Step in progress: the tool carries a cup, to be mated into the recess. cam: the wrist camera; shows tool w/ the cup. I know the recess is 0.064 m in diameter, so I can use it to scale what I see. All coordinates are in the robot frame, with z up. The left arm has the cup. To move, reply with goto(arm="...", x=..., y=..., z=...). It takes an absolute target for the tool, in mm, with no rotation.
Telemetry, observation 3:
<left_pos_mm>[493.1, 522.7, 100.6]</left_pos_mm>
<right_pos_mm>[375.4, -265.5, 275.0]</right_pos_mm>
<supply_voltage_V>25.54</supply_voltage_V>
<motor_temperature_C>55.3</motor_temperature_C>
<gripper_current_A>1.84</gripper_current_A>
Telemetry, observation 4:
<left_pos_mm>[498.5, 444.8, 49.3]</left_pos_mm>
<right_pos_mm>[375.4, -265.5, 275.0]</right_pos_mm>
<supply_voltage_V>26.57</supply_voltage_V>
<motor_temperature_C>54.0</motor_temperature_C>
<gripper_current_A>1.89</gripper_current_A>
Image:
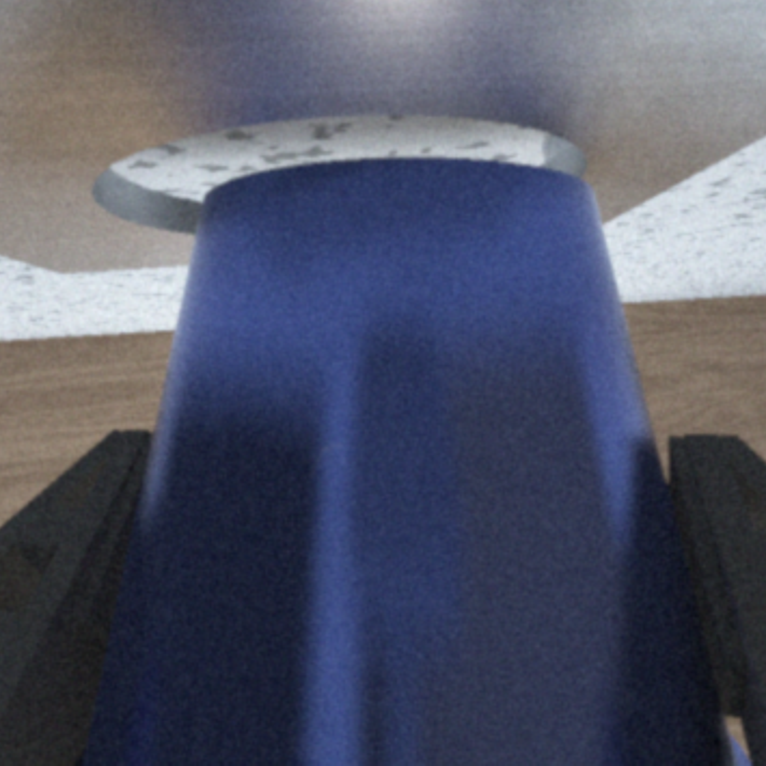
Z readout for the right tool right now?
275.0 mm
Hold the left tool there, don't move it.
goto(arm="left", x=498.5, y=444.8, z=49.3)
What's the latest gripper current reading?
1.89 A
